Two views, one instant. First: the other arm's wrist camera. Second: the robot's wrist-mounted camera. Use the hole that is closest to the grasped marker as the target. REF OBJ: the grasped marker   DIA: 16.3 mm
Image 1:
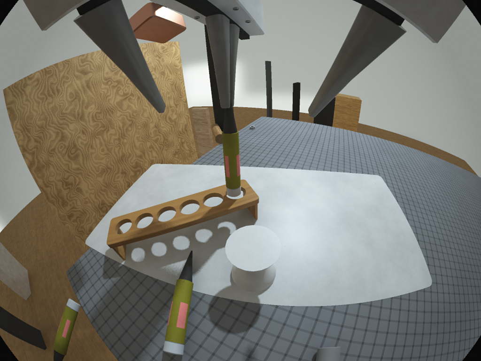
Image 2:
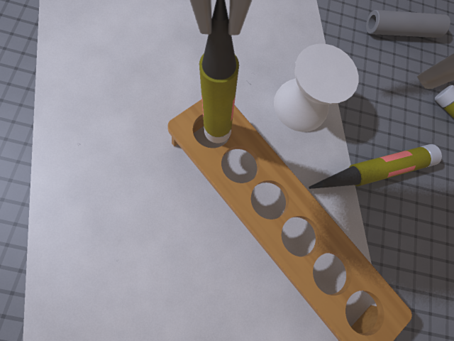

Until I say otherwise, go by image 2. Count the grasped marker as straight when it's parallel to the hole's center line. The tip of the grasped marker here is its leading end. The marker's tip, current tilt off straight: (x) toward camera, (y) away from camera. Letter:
y
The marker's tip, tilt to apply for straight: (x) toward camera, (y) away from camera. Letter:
x
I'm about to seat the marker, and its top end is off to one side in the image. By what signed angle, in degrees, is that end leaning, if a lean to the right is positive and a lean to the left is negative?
-6.4°
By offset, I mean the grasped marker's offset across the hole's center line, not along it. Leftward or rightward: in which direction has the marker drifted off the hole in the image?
Rightward
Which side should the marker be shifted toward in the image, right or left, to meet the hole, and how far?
Left, 4 mm
